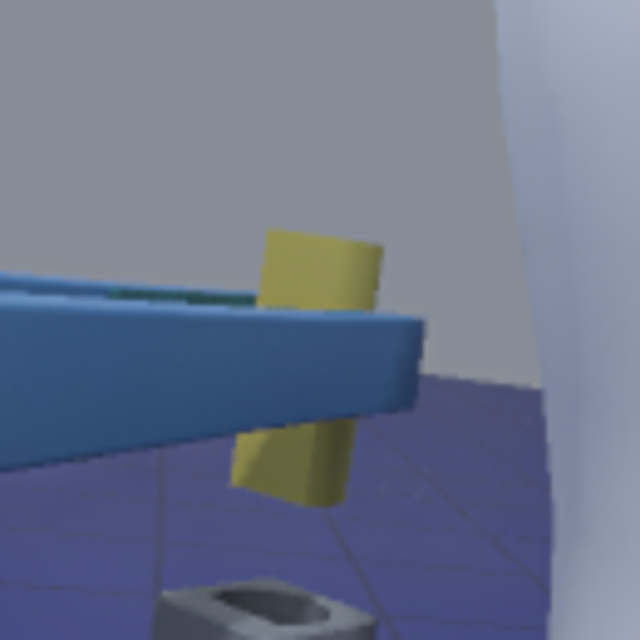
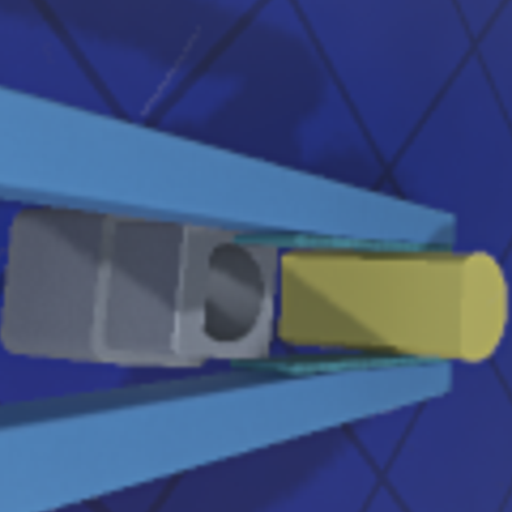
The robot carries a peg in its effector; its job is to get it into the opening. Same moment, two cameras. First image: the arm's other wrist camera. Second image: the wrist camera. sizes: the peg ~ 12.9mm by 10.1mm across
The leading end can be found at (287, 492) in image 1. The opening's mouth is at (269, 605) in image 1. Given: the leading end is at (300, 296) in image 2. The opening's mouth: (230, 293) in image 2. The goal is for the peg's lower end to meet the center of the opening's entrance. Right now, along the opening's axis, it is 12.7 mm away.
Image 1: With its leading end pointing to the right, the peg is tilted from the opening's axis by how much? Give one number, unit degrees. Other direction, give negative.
-0.4
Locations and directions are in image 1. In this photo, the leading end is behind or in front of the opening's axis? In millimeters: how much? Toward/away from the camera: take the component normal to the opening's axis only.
0 mm
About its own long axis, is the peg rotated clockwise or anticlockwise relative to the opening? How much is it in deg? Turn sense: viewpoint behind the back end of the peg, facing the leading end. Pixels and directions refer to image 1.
5.2 degrees anticlockwise
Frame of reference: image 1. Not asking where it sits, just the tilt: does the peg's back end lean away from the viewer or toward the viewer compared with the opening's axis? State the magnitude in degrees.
0.4 degrees toward
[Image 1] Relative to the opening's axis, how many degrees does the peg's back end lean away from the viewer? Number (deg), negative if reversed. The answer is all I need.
-0.4
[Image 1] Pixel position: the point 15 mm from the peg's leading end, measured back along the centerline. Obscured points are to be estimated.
(307, 358)
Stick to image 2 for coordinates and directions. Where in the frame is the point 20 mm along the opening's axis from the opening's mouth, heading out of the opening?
(341, 298)
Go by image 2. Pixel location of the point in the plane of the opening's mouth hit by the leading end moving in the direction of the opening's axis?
(232, 293)
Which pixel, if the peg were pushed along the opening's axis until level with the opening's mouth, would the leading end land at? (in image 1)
(271, 604)
